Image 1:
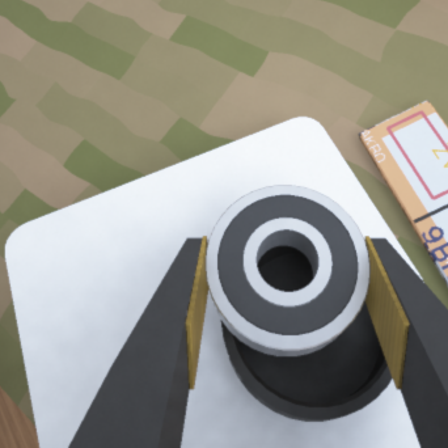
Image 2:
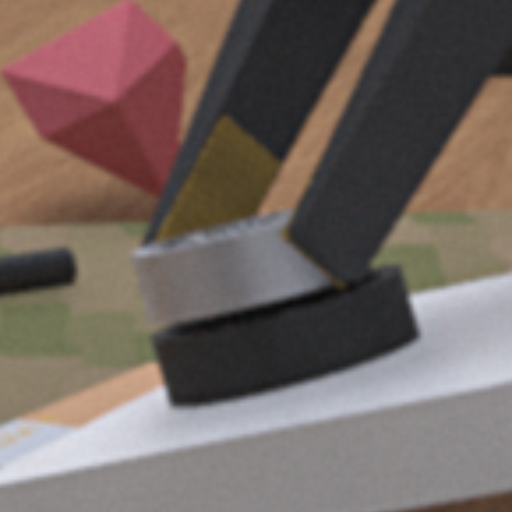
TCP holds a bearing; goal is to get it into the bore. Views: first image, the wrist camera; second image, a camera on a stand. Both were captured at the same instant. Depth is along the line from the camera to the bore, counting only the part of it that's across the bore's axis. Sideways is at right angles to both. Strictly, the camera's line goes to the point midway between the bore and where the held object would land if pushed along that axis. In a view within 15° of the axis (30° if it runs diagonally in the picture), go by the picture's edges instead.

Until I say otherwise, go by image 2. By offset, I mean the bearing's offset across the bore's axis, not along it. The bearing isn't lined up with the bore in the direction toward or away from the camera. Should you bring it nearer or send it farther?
Farther
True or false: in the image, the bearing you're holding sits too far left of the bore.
True
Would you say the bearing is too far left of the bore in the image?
Yes
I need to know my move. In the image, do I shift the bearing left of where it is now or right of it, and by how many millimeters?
Right of it, 2.8 mm
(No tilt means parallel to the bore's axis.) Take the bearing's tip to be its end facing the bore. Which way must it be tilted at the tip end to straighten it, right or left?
right
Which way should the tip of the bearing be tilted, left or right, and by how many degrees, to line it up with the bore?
Right, 1.6 degrees
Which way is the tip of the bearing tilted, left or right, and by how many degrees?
Left, 1.6 degrees
